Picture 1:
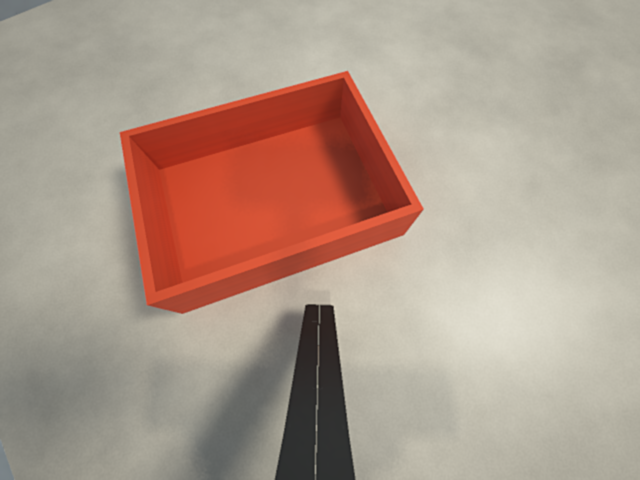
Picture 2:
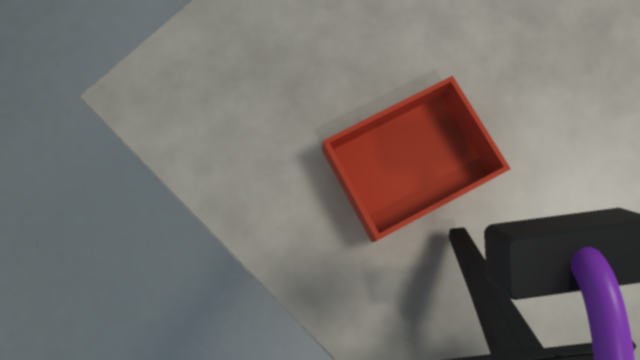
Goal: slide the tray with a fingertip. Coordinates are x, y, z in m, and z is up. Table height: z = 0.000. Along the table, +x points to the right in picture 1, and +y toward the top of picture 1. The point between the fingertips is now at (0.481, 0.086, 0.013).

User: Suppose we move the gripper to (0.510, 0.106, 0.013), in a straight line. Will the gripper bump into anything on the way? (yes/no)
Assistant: no
